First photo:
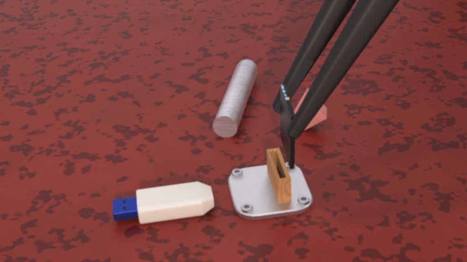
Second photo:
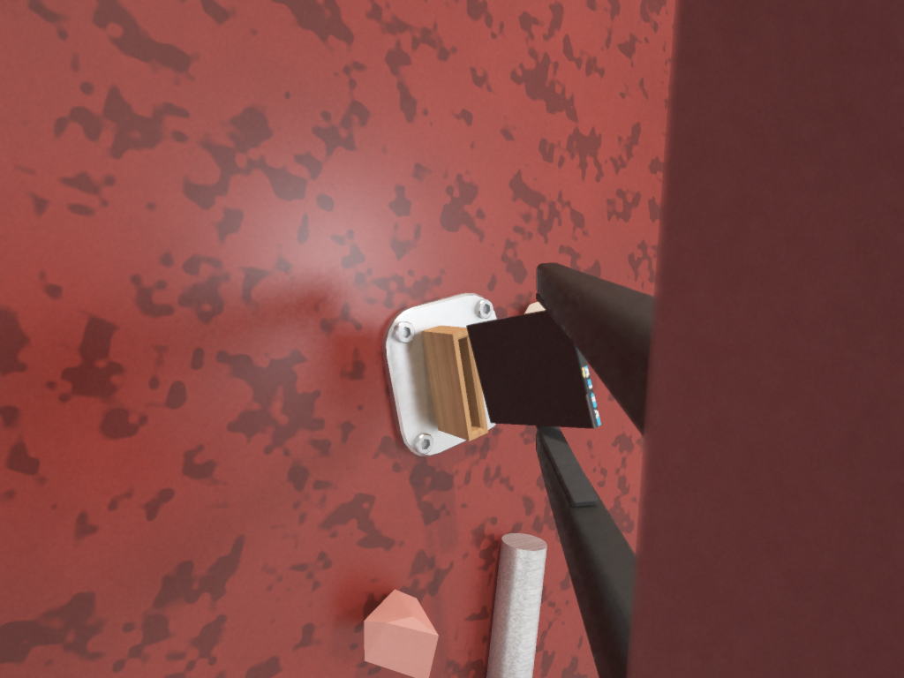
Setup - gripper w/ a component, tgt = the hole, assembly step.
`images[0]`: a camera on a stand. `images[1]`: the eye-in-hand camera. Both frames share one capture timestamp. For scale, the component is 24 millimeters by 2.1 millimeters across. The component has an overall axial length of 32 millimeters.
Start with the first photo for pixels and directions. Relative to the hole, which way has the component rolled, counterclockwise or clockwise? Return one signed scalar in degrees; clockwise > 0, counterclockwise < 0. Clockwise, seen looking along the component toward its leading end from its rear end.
+0.6
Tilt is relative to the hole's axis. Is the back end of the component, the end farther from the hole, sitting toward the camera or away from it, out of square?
Toward the camera
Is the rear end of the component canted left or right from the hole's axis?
right
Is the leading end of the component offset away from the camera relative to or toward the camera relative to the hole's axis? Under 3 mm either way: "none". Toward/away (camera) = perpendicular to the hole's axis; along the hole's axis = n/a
toward
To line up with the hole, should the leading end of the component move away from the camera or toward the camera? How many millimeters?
5 mm away
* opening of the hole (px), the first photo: [278, 163]
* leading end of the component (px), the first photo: [287, 152]
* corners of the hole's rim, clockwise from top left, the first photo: [270, 150], [276, 150], [286, 176], [280, 177]
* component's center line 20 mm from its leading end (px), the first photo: [287, 120]
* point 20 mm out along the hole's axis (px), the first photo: [276, 128]
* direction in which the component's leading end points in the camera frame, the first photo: [0.04, 0.76, 0.64]
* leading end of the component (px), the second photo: [481, 373]
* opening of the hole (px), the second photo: [471, 385]
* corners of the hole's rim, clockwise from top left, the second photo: [459, 339], [468, 336], [482, 428], [473, 432]
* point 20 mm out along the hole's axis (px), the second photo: [526, 397]
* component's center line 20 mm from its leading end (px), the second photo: [540, 369]
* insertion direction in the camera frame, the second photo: [-0.61, -0.08, 0.79]
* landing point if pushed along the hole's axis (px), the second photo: [457, 368]
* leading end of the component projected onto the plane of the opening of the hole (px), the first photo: [287, 168]
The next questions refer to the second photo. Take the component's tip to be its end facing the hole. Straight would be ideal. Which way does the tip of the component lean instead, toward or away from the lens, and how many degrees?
Away from the lens, 4.2°
